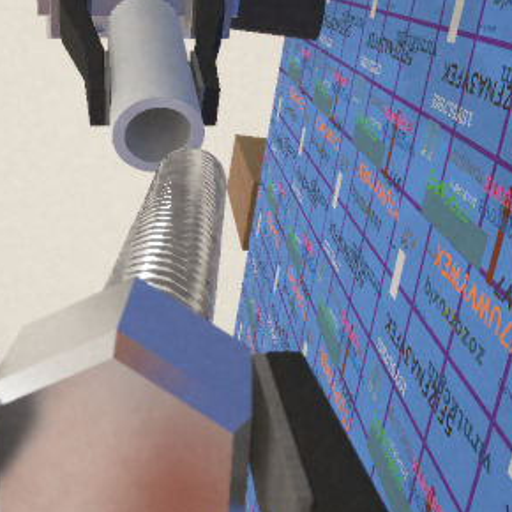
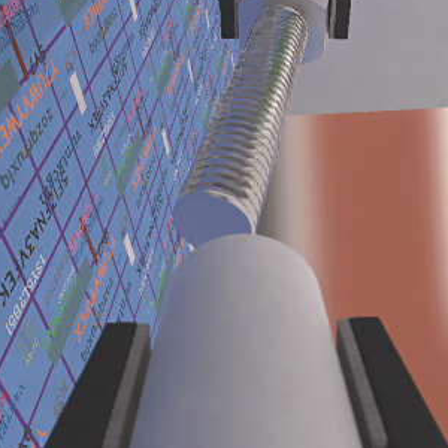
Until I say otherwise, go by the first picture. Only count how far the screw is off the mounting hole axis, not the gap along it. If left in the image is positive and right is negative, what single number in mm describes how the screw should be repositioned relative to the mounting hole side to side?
+7 mm
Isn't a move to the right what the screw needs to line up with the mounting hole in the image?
No
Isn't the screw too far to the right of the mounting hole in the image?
Yes
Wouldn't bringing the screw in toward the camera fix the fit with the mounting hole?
No
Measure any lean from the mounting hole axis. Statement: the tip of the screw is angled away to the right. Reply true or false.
true
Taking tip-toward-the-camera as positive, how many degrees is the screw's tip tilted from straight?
-24 degrees
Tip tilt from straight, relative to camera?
24° away from the camera.
